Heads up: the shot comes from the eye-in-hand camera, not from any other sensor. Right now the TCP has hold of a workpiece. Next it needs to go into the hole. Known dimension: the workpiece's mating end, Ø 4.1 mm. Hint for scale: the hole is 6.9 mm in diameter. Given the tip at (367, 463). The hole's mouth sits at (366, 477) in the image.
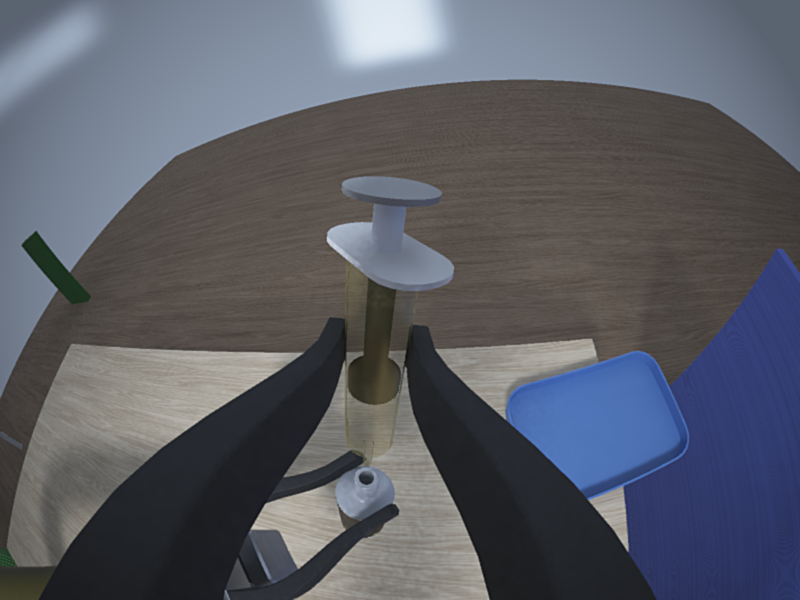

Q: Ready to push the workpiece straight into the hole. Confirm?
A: No. Tilt the workpiece's back end 8 degrees nearer to the camera, pivoting on its tip. Move the workpiece 5.1 mm nearer to the camera. Then guide it straight in.
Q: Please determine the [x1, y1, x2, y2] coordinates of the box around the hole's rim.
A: [358, 470, 374, 484]
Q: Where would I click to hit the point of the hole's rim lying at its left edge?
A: (358, 477)
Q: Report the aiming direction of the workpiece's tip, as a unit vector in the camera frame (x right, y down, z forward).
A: [-0.11, 0.84, 0.53]
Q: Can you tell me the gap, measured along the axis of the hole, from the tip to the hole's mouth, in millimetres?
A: 5.1
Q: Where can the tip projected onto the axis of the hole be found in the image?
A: (366, 474)
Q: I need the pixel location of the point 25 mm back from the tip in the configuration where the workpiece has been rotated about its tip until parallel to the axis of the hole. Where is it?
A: (369, 440)
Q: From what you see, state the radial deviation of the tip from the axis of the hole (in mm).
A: 5.1
